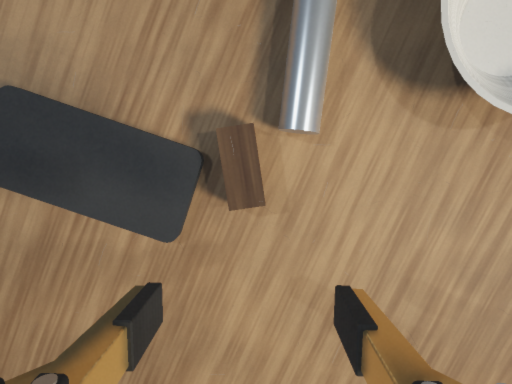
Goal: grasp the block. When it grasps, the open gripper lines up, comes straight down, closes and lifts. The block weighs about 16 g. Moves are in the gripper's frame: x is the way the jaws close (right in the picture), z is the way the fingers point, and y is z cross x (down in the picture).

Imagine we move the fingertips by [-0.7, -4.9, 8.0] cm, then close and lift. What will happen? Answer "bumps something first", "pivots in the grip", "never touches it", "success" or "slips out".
success

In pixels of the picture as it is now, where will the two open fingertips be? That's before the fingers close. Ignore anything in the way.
[190, 167] and [294, 168]
